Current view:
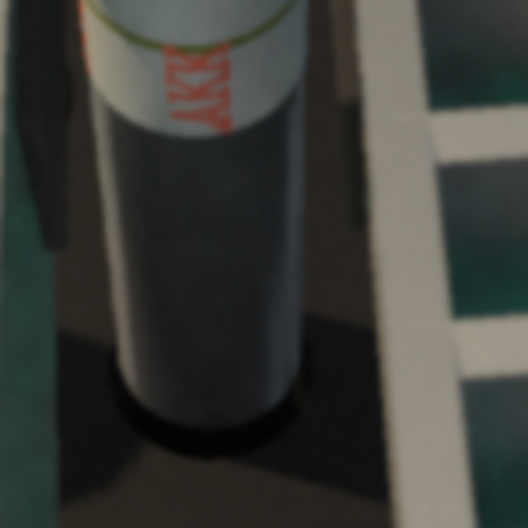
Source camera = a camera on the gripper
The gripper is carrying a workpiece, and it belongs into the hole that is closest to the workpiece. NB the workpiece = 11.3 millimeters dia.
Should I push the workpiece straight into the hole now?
Yes. It's lined up and straight, so slide it straight in.
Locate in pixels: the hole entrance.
x=211, y=367
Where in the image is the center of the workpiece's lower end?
x=210, y=353
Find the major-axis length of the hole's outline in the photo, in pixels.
205
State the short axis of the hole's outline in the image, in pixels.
181
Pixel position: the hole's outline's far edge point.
x=207, y=278
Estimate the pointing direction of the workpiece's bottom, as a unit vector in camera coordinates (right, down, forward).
[0.00, 0.55, 0.83]
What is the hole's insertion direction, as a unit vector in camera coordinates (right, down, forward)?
[0.00, 0.55, 0.83]
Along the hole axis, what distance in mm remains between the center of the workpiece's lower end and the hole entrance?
2 mm
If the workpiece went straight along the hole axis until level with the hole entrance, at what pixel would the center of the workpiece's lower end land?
x=211, y=371
